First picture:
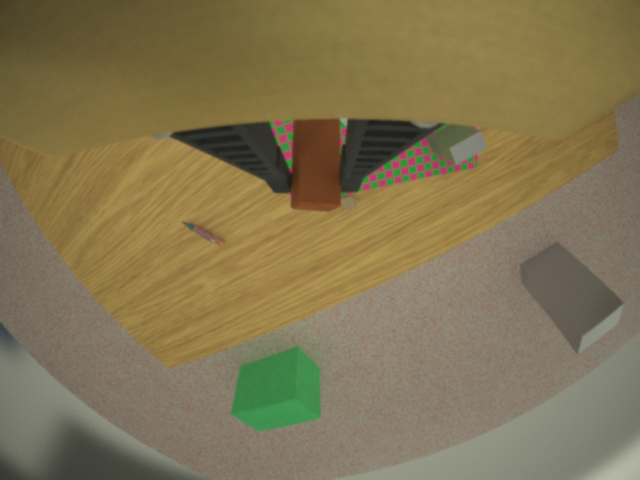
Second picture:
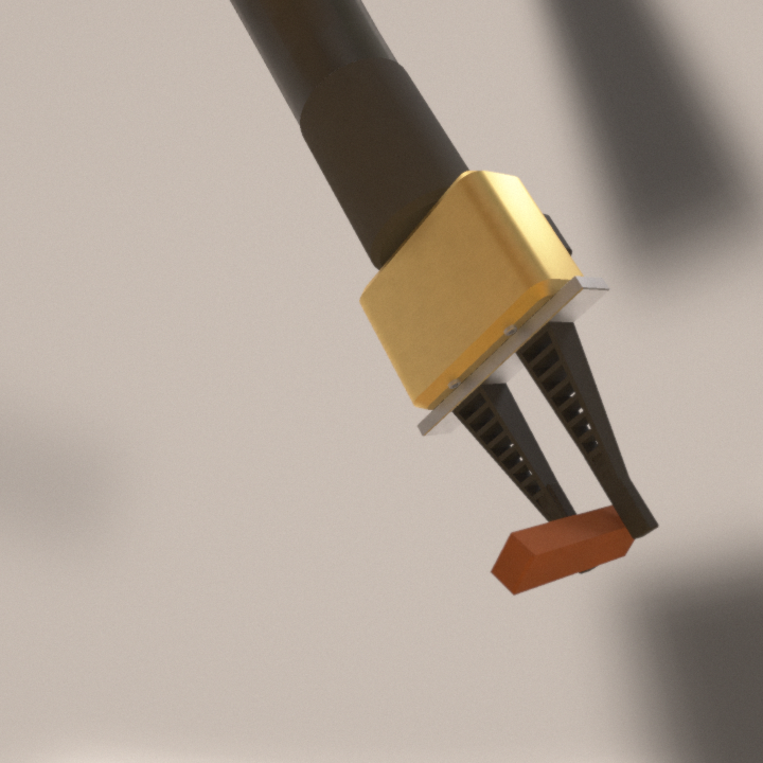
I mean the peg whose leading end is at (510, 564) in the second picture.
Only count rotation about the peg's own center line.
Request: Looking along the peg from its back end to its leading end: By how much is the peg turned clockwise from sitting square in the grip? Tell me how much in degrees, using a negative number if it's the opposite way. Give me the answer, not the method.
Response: 22
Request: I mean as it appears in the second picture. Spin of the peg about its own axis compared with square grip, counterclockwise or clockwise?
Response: counterclockwise
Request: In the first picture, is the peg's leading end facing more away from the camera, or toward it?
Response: away
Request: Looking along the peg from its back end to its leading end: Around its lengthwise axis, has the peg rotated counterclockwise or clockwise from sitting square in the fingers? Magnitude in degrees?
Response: 22° clockwise
